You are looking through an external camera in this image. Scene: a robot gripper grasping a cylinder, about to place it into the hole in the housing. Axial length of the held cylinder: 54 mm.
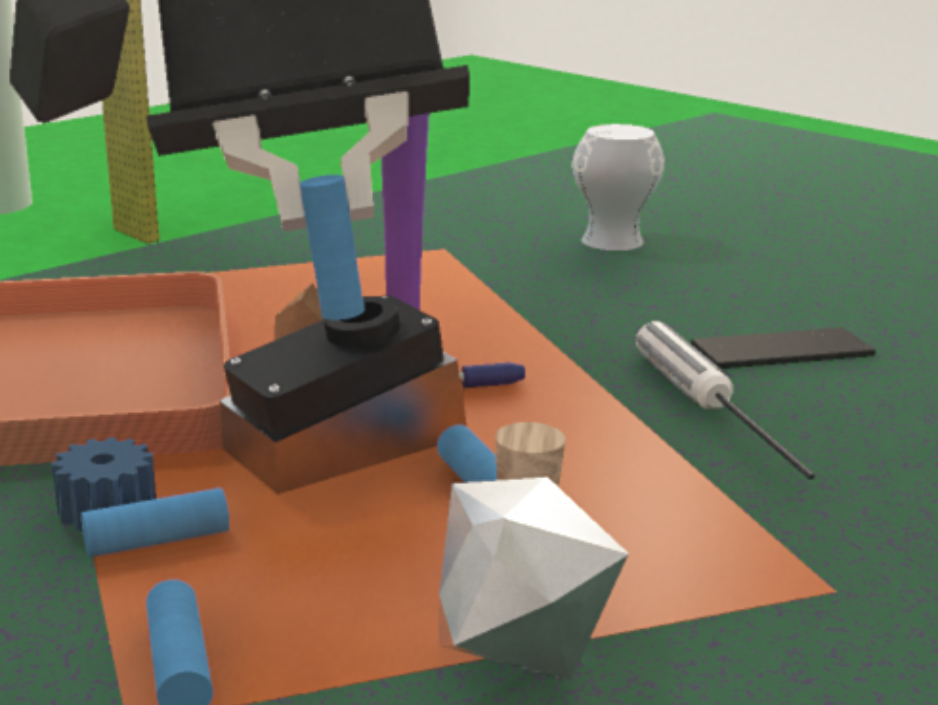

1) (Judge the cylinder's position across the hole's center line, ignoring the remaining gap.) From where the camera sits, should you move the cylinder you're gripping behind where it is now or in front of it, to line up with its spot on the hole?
Behind

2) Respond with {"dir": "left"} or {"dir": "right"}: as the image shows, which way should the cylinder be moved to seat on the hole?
{"dir": "right"}

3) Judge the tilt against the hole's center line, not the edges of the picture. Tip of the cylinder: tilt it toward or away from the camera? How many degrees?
Away, 8°
